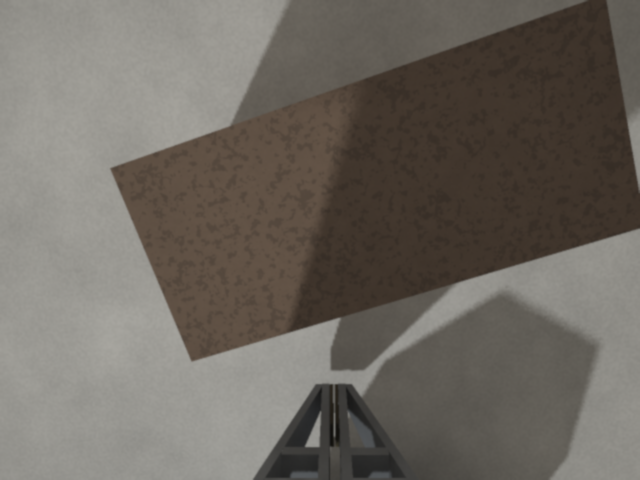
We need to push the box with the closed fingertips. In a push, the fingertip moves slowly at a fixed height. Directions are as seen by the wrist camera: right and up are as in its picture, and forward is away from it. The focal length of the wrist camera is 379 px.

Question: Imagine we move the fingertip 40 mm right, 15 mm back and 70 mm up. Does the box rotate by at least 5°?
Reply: Yes.

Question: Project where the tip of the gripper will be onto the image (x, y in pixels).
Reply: (532, 82)

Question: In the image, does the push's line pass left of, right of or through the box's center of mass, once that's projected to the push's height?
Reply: Right of it
